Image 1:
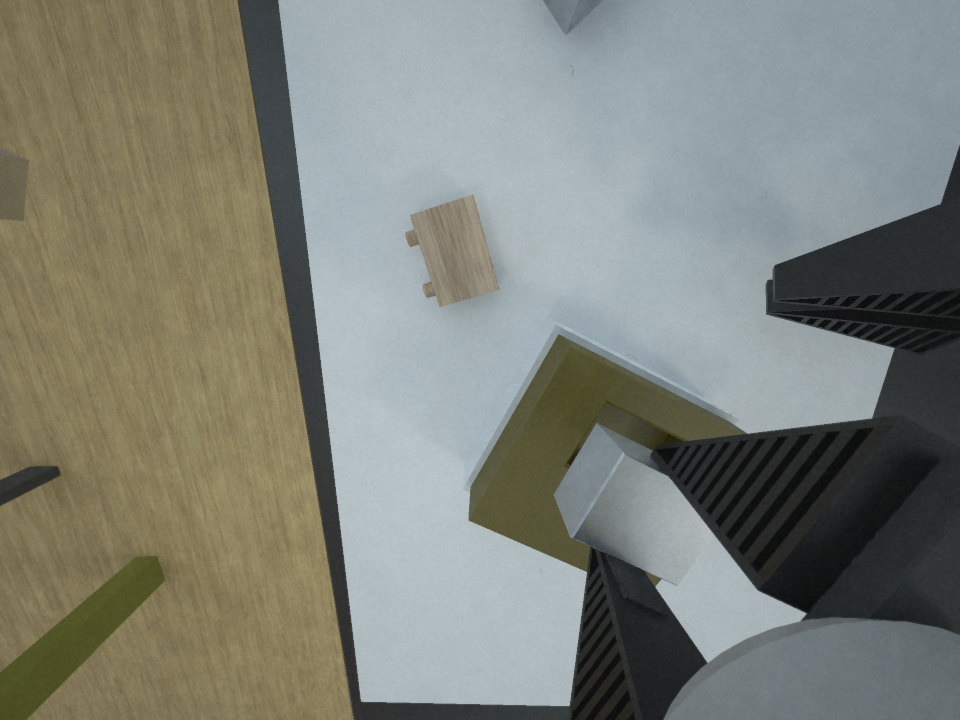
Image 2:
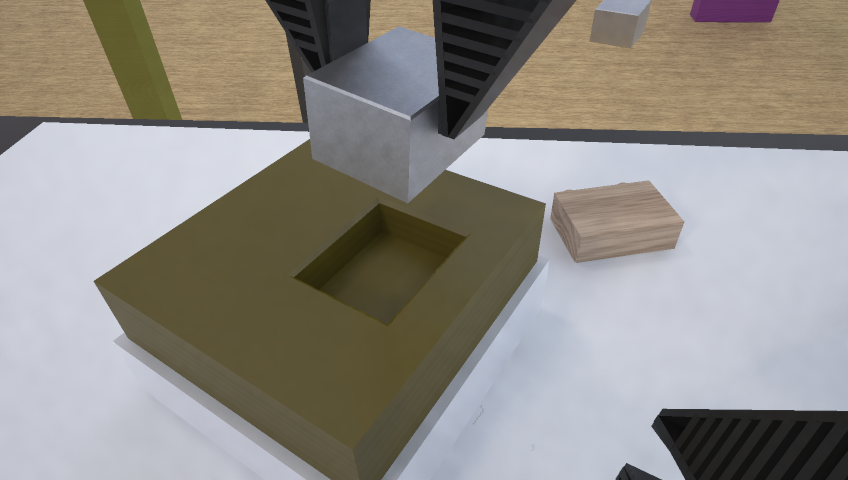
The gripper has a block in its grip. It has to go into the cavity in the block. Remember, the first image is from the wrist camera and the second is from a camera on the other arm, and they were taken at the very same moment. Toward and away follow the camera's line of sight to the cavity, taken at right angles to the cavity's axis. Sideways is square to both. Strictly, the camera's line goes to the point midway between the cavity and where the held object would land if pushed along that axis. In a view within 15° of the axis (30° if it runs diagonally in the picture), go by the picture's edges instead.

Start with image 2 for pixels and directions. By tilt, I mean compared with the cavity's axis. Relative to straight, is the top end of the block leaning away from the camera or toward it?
It leans 3 degrees toward the camera.
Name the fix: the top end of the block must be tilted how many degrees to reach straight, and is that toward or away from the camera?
3 degrees away from the camera
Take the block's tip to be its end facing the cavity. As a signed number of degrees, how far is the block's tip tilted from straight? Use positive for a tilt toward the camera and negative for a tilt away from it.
-3°
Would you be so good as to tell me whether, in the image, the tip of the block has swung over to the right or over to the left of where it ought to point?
It has swung 4° over to the left.
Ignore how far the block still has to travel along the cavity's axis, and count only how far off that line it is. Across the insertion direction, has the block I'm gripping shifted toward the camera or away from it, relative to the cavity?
It has shifted away from the camera.
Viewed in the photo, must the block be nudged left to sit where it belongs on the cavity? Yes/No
Yes
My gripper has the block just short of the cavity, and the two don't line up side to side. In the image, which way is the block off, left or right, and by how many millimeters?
Right, 8 mm
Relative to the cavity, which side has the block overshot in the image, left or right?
Right
